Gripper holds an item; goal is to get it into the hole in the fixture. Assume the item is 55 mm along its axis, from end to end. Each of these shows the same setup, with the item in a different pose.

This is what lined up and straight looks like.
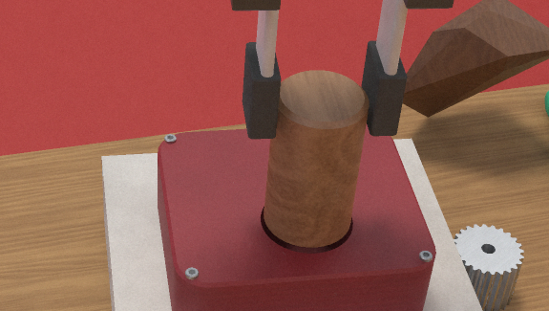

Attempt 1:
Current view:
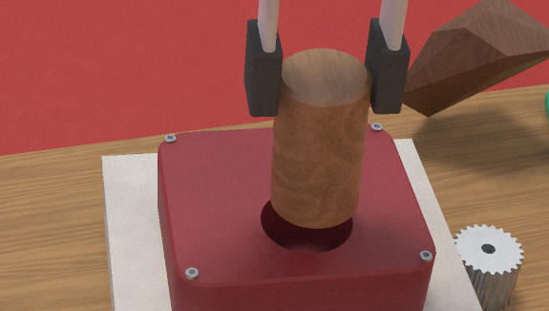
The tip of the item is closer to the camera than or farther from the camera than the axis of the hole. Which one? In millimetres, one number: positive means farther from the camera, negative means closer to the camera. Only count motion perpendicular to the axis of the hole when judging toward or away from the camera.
1
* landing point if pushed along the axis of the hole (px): (311, 218)
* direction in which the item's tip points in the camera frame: [-0.02, 0.76, 0.66]

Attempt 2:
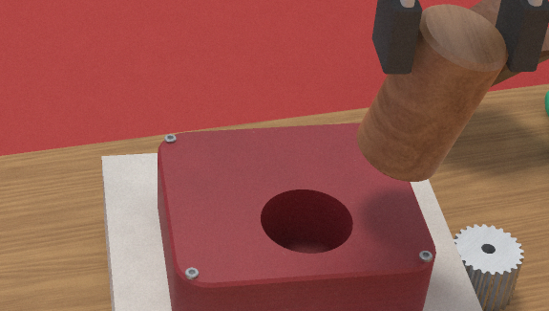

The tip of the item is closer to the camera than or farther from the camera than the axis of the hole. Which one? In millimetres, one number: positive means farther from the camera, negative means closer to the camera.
15
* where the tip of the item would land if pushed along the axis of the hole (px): (386, 203)
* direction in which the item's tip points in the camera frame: [-0.31, 0.66, 0.68]
